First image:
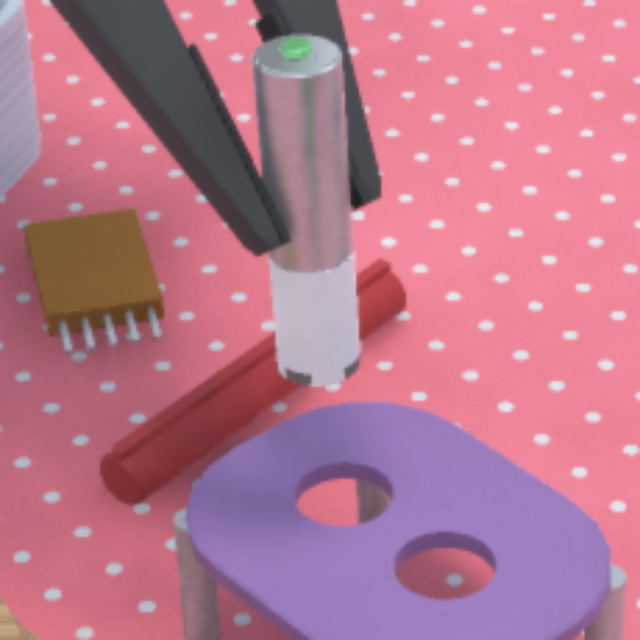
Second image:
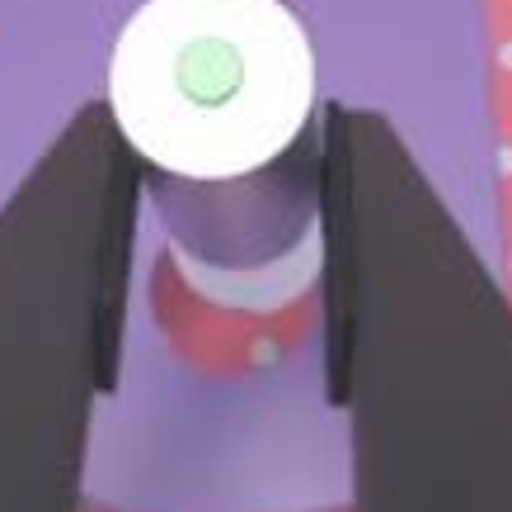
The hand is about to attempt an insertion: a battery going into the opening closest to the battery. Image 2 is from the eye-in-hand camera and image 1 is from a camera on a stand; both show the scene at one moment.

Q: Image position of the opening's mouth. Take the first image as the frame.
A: [343, 493]
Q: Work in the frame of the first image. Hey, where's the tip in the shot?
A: [319, 364]
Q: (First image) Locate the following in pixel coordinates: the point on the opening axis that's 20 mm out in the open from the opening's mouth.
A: [339, 372]
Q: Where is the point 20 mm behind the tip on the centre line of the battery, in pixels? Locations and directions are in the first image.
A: [309, 229]
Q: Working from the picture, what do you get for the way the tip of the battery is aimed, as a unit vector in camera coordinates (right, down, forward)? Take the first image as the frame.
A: [0.01, 0.80, 0.59]
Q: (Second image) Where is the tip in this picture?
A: [249, 238]
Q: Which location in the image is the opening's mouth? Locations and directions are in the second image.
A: [232, 290]
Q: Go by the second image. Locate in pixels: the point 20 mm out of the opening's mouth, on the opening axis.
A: [217, 230]
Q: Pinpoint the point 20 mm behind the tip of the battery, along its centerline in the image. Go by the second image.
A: [234, 176]
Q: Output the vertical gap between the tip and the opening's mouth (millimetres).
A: 21.7
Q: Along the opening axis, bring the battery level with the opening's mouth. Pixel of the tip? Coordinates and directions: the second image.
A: [262, 303]
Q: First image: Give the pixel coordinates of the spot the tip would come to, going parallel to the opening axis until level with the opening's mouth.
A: [325, 497]
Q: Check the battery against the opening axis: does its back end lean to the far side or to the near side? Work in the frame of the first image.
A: Far side
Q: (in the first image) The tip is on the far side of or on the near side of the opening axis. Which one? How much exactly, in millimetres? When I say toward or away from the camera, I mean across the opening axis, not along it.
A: 0.5 mm to the near side
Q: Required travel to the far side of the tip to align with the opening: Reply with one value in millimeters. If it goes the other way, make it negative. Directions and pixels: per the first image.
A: +0.5
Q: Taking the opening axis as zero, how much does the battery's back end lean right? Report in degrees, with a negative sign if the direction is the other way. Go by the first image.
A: -1
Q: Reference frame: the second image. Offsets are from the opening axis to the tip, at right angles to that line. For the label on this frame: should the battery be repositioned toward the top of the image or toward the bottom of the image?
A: Top
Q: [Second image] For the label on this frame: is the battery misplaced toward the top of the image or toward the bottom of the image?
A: Bottom
